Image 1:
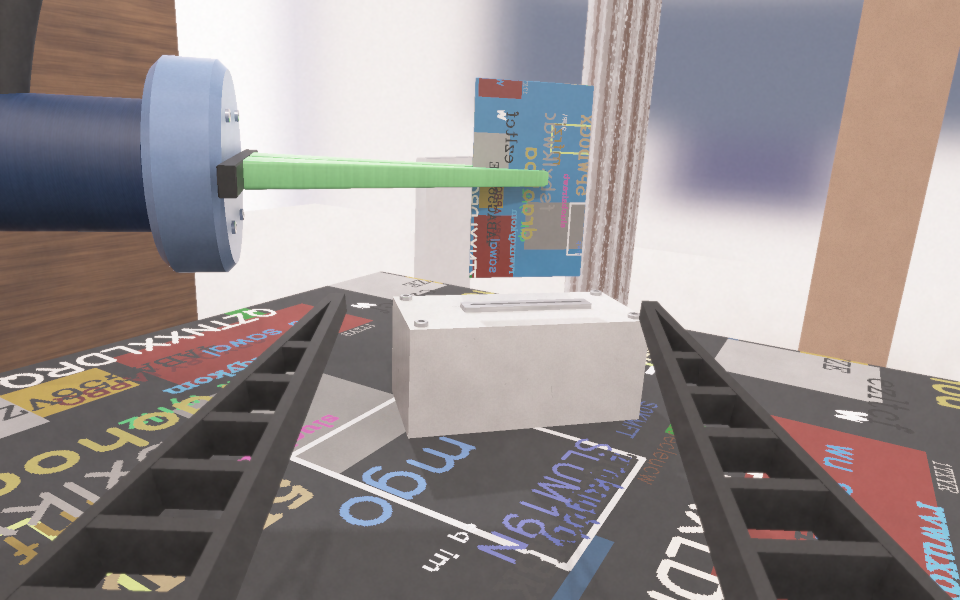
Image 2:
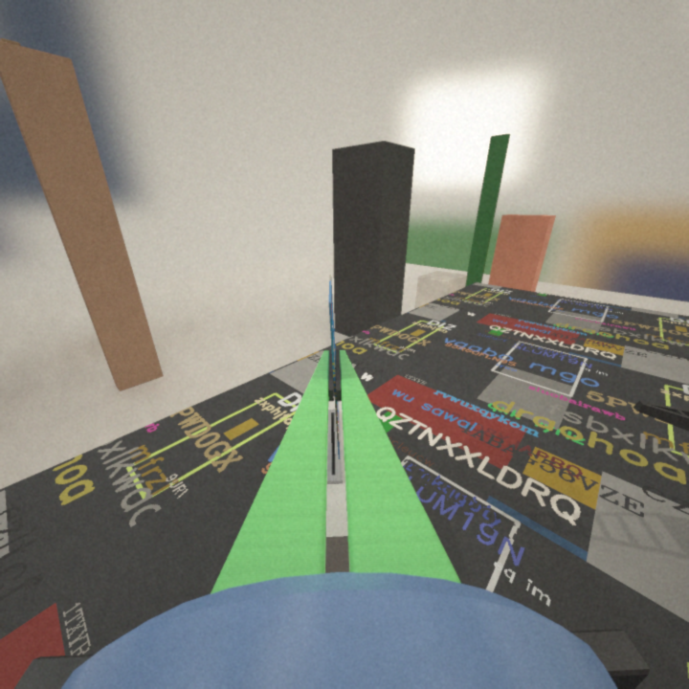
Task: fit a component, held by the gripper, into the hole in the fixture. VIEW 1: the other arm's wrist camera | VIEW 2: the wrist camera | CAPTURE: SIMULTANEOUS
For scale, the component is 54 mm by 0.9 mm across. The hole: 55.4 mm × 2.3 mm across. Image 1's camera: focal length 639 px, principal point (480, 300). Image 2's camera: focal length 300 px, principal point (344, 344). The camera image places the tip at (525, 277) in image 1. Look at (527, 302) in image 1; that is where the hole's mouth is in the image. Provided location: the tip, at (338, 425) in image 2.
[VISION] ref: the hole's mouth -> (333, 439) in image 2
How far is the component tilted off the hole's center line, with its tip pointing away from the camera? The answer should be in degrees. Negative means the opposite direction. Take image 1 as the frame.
-2
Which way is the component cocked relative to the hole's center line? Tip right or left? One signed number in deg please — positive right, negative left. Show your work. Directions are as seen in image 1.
Tip at (525, 277)
50 mm back along its center line: (531, 166)
If it were straight, that would be at (533, 166)
The difference has a component of 1.6 px left
At about 2.26 px/mm, that's 1.6 / 2.26 = 0.7 mm
Its rear end leans asin(0.7 / 50) = 1° that way, so its tip points right
Final answer: 1
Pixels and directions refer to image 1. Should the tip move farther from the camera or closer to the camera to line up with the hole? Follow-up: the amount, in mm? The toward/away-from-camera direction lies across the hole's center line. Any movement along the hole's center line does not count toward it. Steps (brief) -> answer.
Image 1: tip at (525, 277), hole at (527, 302)
Image 2: tip at (338, 425), hole at (333, 439)
Let g be the gap along the axis, d the offset away from image 1's camera, and s the offset to the right in image 1
s ≈ -1.4 mm
In image 1 it looks 11.9 mm out along the axis: 0.96 g + 0.26 d = 11.9
In image 2 it looks 3.3 mm across the axis (right is positive): -0.94 d + 0.35 s = 3.3
Solving: g = 13.5 mm, d = -4.0 mm
Final answer: Farther, 4.0 mm
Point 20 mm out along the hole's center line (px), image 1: (529, 261)
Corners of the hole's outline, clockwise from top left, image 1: (470, 303), (579, 300), (581, 301), (471, 305)
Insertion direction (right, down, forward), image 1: [-0.05, 0.96, 0.26]
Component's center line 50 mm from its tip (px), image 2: (333, 352)
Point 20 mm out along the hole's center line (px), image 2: (332, 414)
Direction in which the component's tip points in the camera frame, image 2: [0.04, 0.91, 0.42]
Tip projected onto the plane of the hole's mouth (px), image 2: (338, 442)
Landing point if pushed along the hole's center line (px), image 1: (523, 304)
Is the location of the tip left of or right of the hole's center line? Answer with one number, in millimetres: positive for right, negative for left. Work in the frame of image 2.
3.3
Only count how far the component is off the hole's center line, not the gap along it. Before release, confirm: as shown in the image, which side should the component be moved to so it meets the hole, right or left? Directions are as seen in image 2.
Left
